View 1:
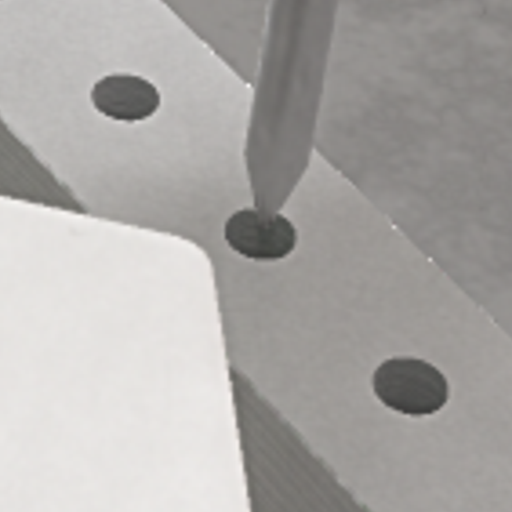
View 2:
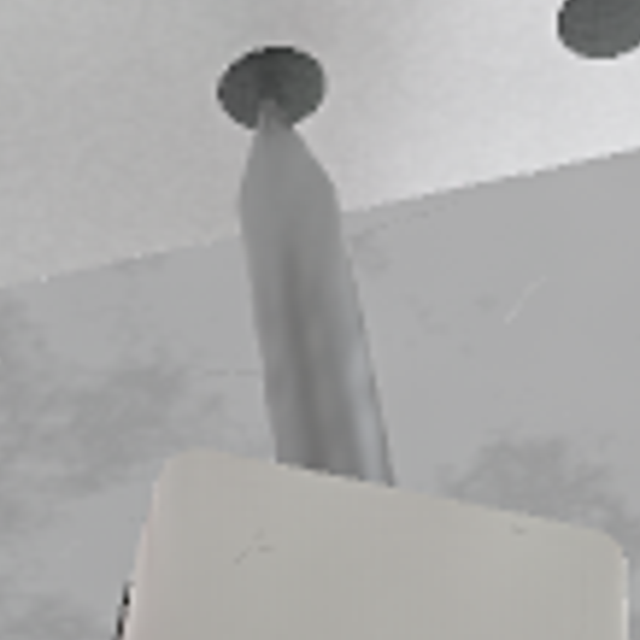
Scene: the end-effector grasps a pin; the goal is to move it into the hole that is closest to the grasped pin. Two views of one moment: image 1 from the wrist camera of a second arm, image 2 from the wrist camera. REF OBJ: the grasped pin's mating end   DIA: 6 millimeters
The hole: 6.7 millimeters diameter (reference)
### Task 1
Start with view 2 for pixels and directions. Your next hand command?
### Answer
It's lined up and straight, so push it straight in.
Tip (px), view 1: (264, 226)
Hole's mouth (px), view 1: (260, 233)
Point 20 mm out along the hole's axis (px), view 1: (288, 71)
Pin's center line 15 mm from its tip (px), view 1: (285, 105)
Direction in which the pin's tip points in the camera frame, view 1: [-0.06, 0.79, 0.61]
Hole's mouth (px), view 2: (272, 89)
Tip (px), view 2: (269, 103)
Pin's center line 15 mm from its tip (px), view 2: (300, 276)
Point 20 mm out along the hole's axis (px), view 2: (315, 322)
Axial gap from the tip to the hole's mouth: 1 mm
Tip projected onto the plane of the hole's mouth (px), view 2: (266, 90)
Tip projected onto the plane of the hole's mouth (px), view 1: (262, 236)
